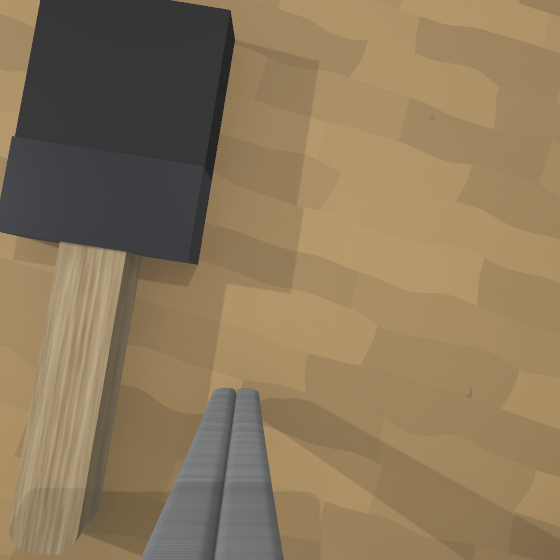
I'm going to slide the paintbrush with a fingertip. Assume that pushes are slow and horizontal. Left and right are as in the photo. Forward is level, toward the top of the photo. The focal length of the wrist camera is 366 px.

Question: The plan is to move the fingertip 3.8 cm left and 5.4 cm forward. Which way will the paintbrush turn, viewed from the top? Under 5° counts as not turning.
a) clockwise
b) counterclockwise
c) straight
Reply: c

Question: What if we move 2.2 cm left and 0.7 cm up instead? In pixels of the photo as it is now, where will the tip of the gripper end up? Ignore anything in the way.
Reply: (151, 403)

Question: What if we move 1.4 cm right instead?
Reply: (284, 395)
